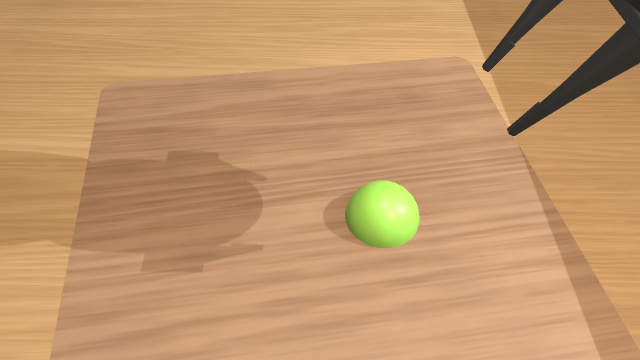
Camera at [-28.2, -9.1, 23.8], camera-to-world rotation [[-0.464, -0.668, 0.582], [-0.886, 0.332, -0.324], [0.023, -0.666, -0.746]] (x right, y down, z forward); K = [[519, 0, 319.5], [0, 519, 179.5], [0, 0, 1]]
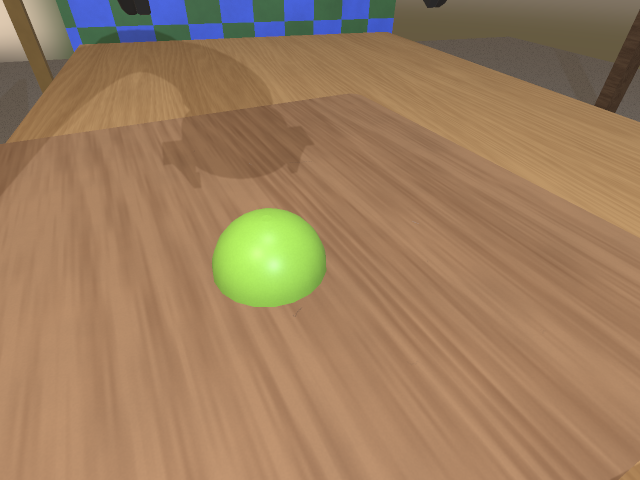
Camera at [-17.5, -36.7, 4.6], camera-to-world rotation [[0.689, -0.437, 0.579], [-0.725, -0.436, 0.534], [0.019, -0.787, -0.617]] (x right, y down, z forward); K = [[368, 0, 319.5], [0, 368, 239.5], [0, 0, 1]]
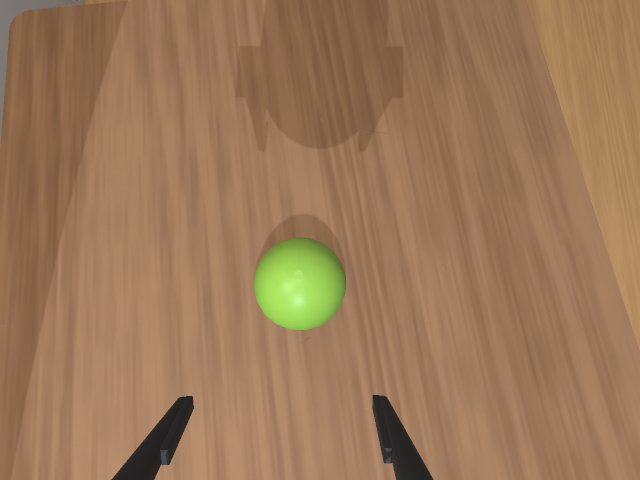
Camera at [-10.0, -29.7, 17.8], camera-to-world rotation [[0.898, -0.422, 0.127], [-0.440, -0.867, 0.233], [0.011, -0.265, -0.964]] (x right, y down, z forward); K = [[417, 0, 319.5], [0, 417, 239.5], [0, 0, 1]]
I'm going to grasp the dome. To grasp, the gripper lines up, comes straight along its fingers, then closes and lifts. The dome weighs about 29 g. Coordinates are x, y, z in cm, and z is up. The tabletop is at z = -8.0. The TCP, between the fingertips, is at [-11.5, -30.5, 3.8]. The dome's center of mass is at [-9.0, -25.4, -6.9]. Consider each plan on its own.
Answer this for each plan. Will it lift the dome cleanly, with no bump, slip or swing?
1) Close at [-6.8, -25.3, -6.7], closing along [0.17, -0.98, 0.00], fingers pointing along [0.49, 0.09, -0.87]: No.
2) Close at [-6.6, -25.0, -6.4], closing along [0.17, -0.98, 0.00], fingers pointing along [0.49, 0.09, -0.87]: No.
